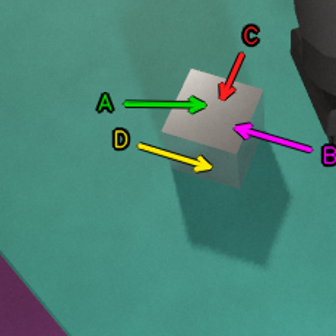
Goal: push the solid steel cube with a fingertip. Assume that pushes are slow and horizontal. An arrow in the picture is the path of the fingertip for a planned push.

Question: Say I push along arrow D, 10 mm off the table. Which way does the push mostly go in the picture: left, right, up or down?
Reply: right

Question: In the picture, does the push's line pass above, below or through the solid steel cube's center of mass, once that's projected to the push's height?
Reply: Below it

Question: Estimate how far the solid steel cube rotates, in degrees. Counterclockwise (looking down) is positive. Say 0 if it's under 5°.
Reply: 49
